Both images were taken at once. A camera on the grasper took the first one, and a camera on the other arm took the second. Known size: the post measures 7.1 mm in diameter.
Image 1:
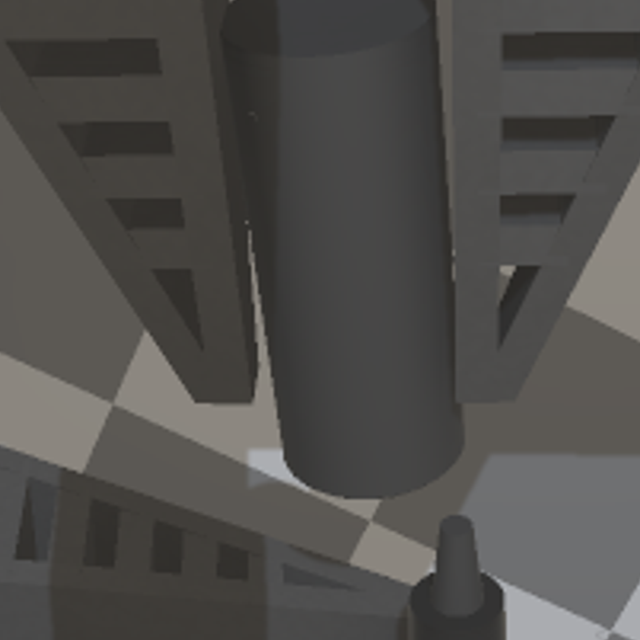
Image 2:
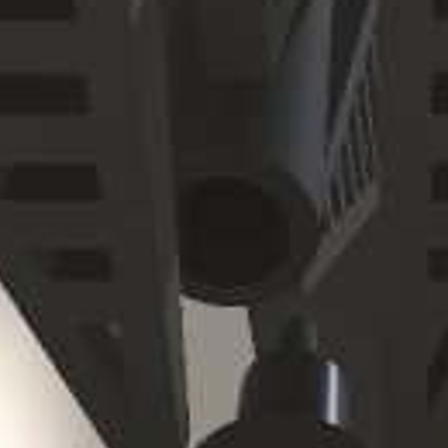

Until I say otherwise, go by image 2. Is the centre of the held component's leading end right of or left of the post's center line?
Left
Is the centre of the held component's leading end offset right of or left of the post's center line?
Left
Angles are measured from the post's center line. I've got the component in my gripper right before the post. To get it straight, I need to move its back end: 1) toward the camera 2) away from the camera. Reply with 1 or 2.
2
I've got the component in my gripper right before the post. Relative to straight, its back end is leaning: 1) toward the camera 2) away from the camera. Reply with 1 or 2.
1
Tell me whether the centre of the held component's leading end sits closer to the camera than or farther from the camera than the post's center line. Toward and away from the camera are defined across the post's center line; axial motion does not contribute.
Closer
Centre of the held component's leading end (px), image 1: (374, 446)
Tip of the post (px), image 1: (456, 525)
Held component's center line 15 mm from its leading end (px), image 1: (351, 239)
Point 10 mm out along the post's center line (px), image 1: (455, 394)
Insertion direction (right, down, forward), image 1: [0.03, 0.75, 0.67]
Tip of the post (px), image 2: (298, 330)
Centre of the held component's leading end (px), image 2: (226, 233)
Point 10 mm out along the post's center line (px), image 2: (306, 242)
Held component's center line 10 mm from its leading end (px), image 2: (235, 143)
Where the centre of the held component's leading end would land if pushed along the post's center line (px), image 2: (222, 263)
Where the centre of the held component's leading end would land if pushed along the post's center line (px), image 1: (376, 487)
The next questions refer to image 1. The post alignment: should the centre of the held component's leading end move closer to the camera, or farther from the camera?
Closer
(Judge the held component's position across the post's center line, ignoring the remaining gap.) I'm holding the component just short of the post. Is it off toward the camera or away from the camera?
It's off away from the camera.
